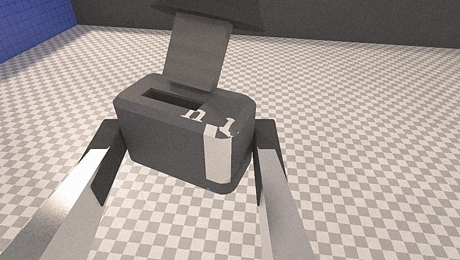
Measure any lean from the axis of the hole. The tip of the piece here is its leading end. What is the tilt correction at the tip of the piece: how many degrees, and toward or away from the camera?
25° away from the camera
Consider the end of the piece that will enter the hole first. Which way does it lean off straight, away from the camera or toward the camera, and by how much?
Toward the camera, 25°
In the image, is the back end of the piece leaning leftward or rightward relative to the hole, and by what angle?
Rightward, 20°
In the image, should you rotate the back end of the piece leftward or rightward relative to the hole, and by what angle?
Leftward, 20°
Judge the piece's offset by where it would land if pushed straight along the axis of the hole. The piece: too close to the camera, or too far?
Too far
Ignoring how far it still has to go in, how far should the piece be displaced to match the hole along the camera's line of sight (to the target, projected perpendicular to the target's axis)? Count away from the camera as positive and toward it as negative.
-5.5 mm
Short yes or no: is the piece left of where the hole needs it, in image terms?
No
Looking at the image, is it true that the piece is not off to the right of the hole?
No
